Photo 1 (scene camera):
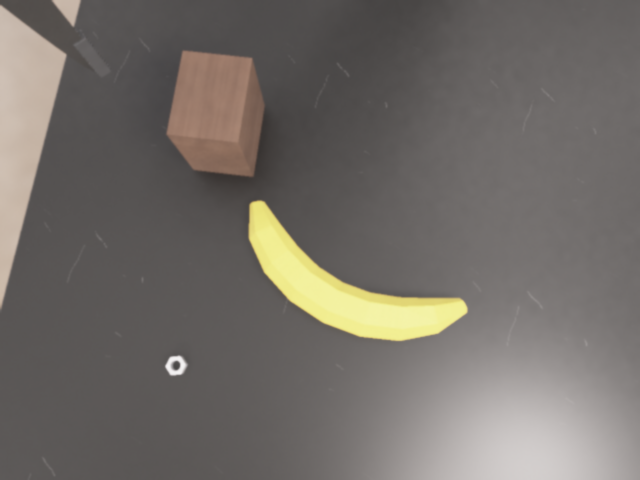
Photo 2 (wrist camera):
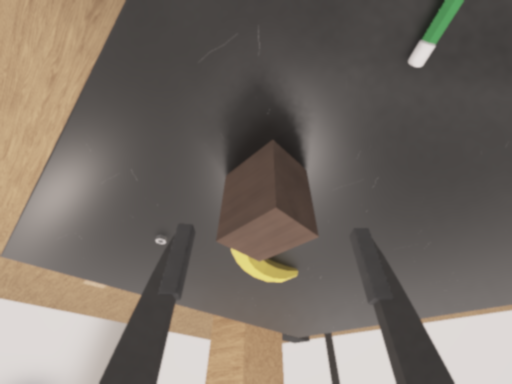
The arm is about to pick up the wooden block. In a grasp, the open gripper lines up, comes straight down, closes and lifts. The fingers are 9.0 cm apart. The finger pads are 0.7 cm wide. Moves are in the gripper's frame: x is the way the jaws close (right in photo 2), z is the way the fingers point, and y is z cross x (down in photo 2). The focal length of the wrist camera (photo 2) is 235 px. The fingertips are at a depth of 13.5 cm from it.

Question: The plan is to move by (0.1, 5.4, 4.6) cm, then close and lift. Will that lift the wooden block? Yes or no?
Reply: Yes

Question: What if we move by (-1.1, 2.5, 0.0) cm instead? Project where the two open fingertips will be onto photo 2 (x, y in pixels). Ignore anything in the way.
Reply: (185, 248) and (322, 252)

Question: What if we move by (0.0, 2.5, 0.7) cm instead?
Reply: (203, 239) and (336, 242)

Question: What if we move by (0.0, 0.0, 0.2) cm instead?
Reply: (195, 225) and (349, 228)

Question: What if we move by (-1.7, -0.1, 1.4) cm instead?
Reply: (171, 207) and (318, 211)

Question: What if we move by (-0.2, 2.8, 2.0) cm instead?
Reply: (204, 226) and (329, 229)

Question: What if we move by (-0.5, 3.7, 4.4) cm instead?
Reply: (206, 207) and (316, 209)

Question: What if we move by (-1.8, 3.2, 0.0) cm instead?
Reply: (176, 253) and (309, 256)

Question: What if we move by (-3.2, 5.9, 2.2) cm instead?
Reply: (173, 243) and (282, 246)
